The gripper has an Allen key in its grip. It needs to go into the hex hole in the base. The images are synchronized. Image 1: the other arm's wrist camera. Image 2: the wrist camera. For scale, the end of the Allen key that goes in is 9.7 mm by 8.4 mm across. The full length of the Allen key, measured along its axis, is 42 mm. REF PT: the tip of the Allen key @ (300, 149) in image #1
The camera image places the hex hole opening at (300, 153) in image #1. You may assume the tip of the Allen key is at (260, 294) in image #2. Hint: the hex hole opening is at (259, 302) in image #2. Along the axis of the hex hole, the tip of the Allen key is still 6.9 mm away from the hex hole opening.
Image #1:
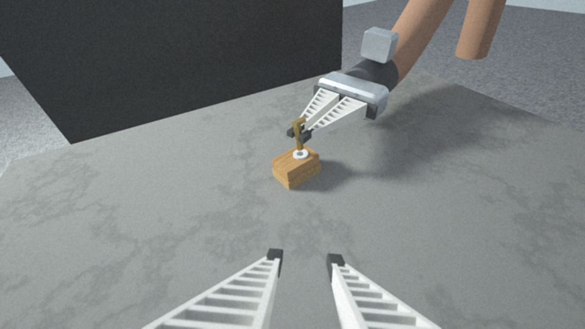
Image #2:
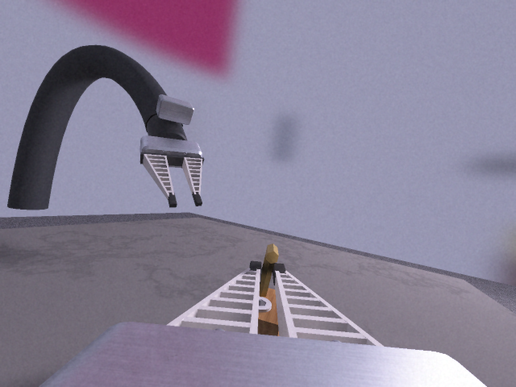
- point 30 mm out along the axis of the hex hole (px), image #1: (298, 134)
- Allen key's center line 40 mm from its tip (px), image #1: (296, 120)
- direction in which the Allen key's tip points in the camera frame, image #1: [0.12, 0.84, 0.53]
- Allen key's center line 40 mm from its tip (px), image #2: (272, 247)
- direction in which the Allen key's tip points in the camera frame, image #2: [-0.24, 0.97, 0.08]
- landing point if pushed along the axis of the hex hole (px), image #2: (259, 302)
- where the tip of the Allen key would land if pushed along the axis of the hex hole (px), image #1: (300, 153)
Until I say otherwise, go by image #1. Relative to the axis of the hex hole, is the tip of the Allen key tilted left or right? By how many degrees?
right, 1.1°
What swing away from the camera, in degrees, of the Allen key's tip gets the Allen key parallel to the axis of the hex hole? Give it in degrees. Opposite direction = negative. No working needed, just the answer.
7.4
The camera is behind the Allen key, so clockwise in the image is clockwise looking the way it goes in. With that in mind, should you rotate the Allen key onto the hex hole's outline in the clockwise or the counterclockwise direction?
Rotate it in the clockwise direction.
